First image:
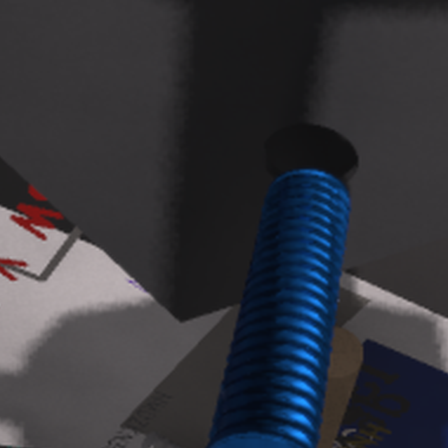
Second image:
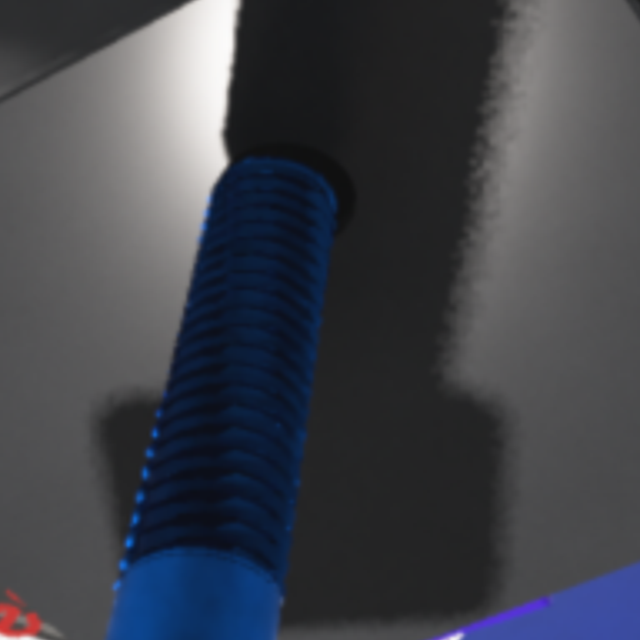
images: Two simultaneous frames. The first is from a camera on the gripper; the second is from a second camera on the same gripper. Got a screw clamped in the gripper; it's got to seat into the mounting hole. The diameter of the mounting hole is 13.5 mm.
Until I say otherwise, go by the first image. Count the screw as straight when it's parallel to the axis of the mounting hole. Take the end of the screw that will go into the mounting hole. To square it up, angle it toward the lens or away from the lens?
Toward the lens

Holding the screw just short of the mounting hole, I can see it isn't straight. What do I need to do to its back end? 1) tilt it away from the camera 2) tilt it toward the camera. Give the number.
1

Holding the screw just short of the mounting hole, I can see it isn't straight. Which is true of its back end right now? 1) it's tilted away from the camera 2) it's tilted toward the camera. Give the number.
2

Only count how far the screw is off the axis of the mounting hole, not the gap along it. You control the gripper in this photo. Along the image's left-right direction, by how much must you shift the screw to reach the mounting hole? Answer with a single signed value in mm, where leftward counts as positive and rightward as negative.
+0.9 mm

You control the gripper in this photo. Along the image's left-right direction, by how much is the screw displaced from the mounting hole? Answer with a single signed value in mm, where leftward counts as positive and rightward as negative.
-0.9 mm

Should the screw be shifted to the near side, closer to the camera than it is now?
Yes
